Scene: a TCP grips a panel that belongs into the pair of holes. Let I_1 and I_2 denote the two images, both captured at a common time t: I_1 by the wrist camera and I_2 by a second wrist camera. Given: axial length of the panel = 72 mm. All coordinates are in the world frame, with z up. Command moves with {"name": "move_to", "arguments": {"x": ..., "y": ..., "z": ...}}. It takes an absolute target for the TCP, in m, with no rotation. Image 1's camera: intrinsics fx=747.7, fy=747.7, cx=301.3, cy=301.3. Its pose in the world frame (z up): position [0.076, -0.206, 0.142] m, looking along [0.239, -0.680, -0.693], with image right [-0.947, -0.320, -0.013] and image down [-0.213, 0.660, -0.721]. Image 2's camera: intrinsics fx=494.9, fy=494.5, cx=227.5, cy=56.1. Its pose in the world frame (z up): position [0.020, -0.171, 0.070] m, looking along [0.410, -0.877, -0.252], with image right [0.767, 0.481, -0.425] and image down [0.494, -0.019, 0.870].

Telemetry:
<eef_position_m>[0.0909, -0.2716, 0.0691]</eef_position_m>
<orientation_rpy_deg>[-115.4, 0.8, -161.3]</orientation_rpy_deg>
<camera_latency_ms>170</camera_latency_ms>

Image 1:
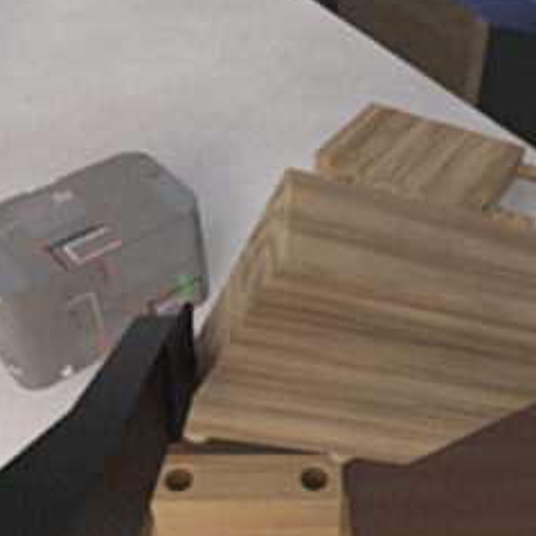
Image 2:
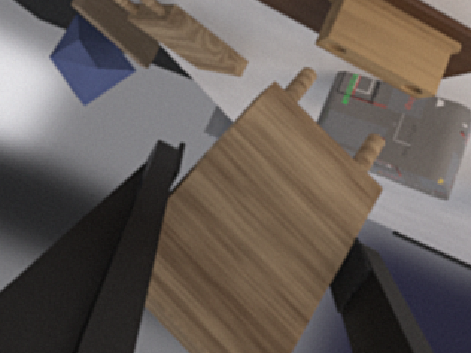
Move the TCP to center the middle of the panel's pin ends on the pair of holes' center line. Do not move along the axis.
{"name": "move_to", "arguments": {"x": 0.0963, "y": -0.2717, "z": 0.0691}}
